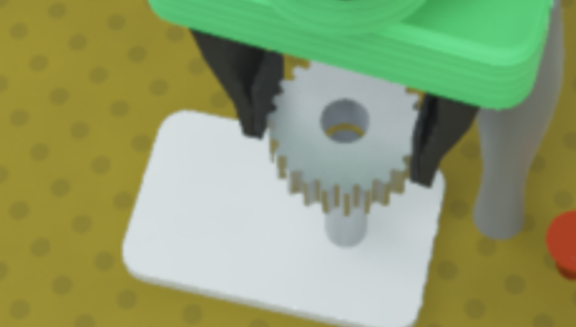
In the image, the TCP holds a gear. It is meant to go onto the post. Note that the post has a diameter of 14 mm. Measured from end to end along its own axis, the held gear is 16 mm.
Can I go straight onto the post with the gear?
Yes. It's lined up and straight, so push it straight on.
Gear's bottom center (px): (345, 145)
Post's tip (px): (345, 147)
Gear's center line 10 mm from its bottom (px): (345, 130)
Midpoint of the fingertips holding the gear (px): (345, 130)
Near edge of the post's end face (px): (345, 164)
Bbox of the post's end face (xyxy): [326, 130, 364, 164]
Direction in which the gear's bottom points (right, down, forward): [0.03, 0.61, 0.79]
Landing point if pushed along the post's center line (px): (345, 148)
